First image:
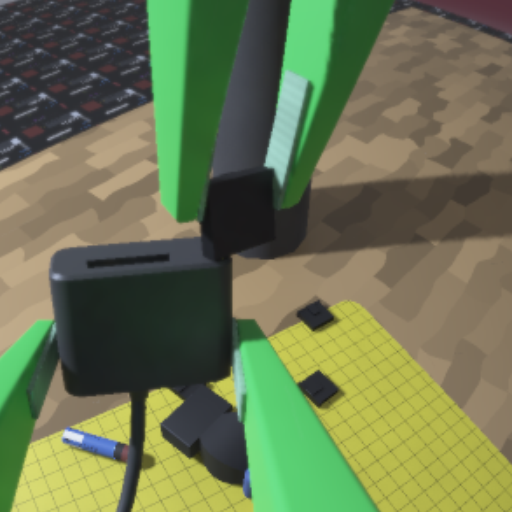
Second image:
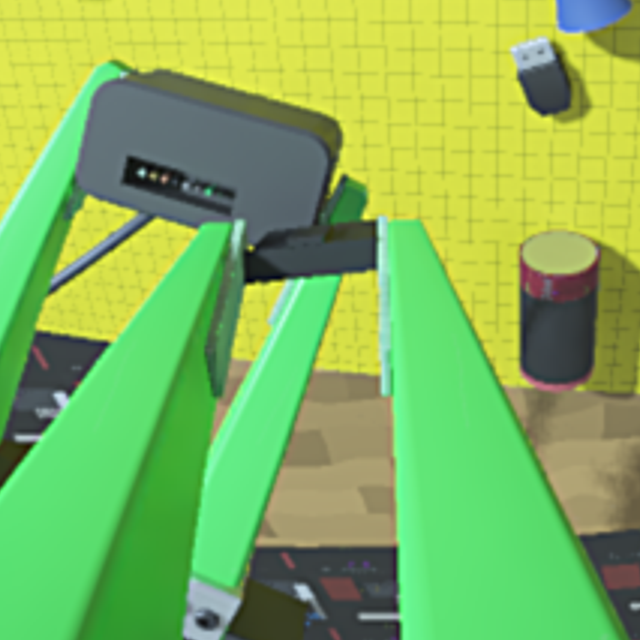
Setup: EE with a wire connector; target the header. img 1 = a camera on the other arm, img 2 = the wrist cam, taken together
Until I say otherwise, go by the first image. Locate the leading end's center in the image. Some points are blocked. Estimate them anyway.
[240, 248]
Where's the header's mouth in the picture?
[129, 260]
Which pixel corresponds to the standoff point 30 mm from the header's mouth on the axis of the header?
[122, 130]
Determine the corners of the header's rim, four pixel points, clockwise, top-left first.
[86, 260], [169, 253], [173, 260], [87, 268]
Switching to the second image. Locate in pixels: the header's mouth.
[178, 185]
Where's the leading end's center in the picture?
[327, 237]
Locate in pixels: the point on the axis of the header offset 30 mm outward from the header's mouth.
[127, 224]
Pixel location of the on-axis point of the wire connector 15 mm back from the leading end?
[311, 258]
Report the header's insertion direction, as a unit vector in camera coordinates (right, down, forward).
[-0.01, -0.10, 0.99]
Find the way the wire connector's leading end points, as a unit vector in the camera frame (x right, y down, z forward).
[0.07, -0.08, 0.99]
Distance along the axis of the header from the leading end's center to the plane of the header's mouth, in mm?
1.1 mm
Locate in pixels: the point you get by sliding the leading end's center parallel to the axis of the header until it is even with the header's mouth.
[327, 235]
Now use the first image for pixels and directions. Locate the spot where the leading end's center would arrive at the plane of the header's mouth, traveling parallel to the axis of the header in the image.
[240, 252]
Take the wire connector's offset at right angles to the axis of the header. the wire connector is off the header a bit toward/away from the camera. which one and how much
away, 3.5 mm
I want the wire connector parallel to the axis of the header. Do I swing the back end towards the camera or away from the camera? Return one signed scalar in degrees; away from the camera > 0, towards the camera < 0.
+1
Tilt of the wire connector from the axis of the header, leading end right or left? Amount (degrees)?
right, 5 deg
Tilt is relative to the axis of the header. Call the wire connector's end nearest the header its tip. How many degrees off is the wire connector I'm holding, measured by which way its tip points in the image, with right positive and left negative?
5°
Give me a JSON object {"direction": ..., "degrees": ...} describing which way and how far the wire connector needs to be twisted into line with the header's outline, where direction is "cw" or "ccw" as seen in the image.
{"direction": "cw", "degrees": 24}
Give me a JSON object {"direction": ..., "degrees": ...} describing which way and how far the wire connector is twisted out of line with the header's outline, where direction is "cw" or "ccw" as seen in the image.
{"direction": "ccw", "degrees": 24}
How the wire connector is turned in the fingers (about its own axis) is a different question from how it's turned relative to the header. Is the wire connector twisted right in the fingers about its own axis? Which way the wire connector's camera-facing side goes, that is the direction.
yes
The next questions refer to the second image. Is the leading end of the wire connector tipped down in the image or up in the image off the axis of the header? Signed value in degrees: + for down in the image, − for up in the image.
+1
